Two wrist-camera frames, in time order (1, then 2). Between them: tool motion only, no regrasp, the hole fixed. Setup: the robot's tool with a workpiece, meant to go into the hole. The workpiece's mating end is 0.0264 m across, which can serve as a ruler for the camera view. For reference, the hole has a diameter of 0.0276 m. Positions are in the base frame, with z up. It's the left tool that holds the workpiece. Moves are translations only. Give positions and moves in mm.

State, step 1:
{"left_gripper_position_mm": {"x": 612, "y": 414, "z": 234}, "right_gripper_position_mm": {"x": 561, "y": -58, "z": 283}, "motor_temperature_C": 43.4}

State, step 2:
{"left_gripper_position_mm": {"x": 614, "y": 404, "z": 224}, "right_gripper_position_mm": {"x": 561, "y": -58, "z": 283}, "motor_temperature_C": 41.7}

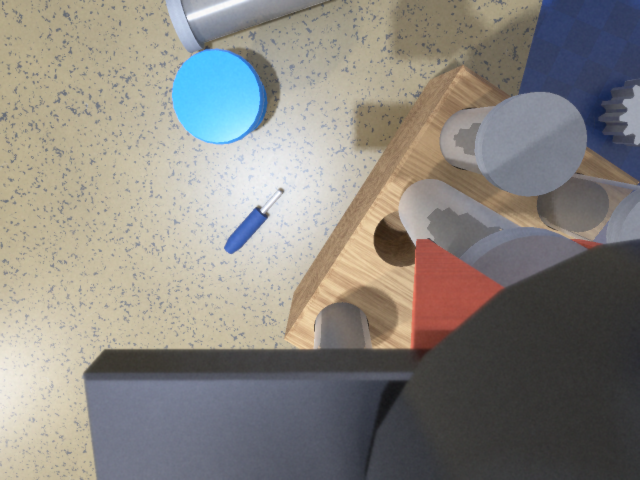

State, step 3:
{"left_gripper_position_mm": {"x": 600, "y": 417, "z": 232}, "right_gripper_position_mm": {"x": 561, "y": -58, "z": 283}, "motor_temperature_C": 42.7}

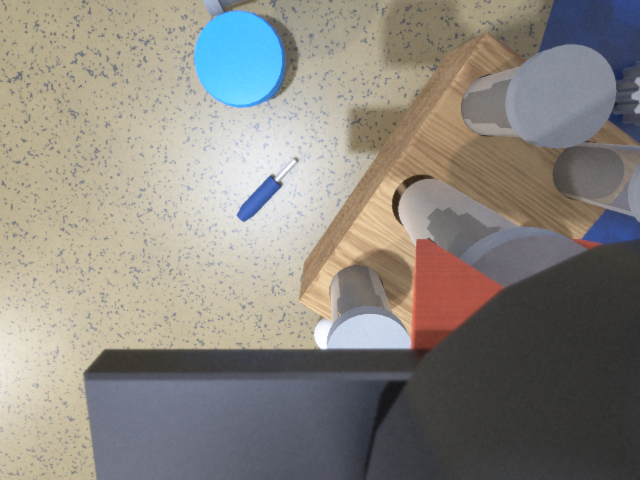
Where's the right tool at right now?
{"x": 561, "y": -58, "z": 283}
